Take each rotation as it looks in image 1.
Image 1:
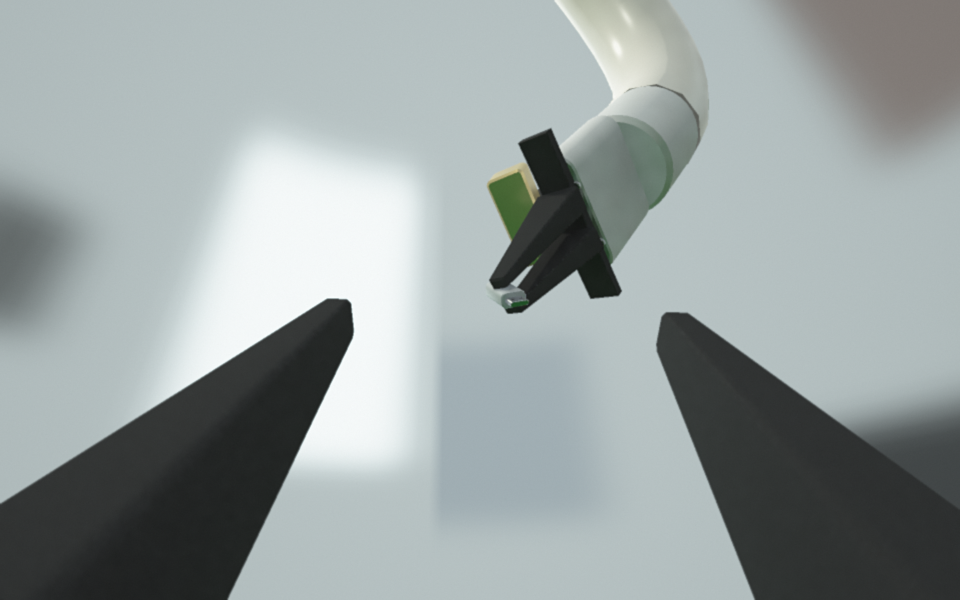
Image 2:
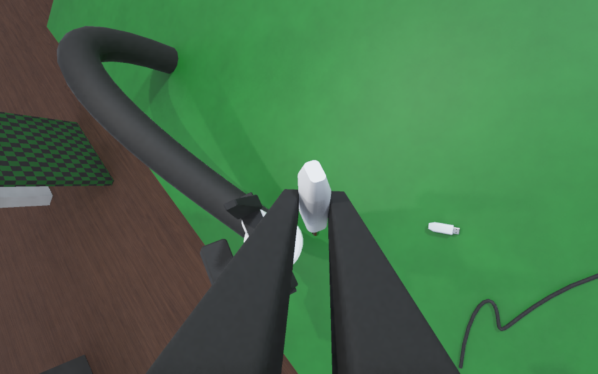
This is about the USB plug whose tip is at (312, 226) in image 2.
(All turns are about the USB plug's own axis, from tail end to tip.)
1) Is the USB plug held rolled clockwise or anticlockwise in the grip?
clockwise
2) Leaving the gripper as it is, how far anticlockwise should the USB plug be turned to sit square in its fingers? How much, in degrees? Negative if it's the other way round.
24
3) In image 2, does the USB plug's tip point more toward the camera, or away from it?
away
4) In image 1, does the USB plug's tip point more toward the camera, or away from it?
toward
